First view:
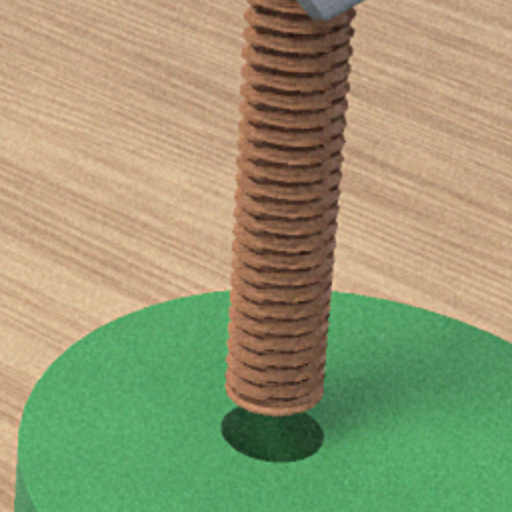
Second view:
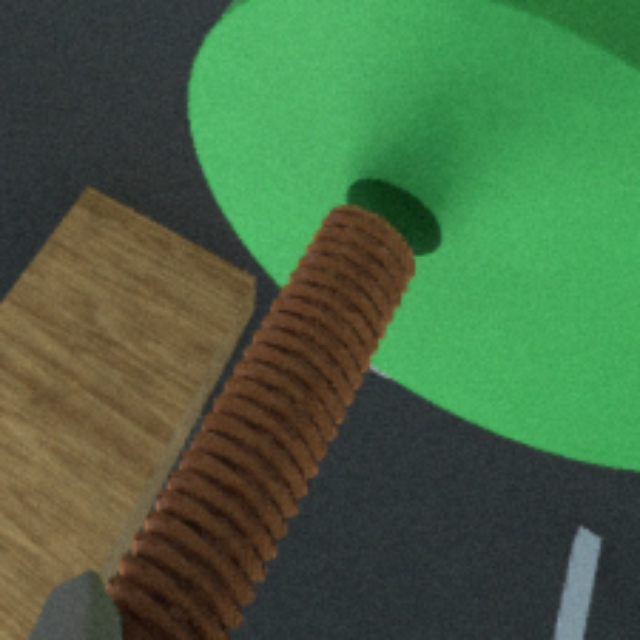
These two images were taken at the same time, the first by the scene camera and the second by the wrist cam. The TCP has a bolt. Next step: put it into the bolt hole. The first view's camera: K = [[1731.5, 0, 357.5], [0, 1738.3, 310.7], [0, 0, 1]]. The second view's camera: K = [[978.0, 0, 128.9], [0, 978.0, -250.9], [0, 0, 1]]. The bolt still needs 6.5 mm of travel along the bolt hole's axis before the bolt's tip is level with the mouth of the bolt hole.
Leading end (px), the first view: [274, 391]
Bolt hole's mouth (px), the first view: [272, 431]
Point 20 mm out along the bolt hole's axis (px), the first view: [288, 324]
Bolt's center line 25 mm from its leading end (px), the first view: [283, 249]
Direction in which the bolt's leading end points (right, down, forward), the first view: [-0.08, 0.87, 0.48]
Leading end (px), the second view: [371, 240]
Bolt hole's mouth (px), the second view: [392, 217]
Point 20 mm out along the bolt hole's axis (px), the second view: [347, 320]
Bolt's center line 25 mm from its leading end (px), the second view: [298, 374]
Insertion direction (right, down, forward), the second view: [0.54, -0.44, 0.72]
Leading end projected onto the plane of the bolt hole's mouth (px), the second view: [385, 209]
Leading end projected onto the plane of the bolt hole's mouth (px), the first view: [269, 425]

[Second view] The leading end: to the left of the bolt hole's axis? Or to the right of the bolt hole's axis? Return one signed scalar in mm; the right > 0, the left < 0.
-1.5

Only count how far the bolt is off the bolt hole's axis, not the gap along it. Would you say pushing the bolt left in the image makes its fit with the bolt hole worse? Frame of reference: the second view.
Yes

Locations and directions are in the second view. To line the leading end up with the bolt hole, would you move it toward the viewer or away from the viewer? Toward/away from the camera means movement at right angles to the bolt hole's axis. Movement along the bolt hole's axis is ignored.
Away

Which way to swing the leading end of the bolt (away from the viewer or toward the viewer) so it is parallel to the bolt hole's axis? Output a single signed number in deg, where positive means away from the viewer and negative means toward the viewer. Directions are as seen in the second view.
1

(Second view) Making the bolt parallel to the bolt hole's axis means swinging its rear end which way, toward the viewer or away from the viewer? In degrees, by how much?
1° toward

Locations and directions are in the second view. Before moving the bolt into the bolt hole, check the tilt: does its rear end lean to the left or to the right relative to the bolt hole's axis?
Left
